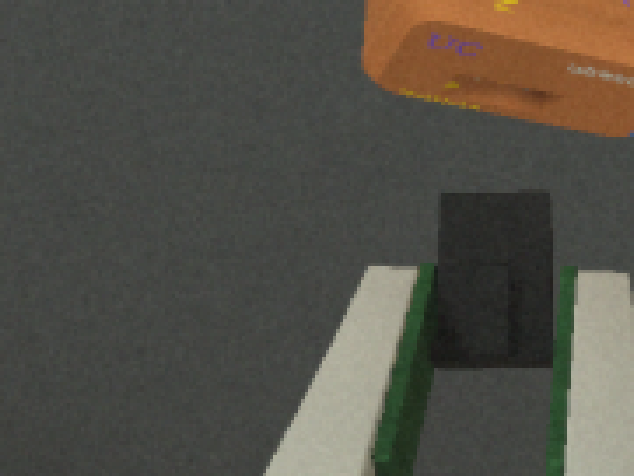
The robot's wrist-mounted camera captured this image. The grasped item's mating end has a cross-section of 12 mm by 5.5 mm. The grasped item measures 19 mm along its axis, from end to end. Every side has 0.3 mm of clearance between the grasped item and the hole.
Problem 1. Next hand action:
Twist the grasped item 26 degrees clockwise, as seen from its rear end. Then slide it straight in.
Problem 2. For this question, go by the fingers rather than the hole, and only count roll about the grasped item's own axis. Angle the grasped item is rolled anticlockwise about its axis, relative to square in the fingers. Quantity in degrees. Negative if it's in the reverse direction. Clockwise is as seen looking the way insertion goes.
0
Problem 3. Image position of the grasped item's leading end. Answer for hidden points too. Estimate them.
[497, 198]
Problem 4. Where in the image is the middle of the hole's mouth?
[501, 94]
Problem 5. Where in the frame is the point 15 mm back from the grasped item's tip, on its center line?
[496, 331]
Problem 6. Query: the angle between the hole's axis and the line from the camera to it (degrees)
66 degrees
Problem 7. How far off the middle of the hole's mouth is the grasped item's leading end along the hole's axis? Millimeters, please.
12.4 mm
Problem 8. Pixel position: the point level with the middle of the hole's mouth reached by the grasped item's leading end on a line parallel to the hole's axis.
[501, 95]
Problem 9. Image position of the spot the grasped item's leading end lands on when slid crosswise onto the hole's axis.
[497, 198]
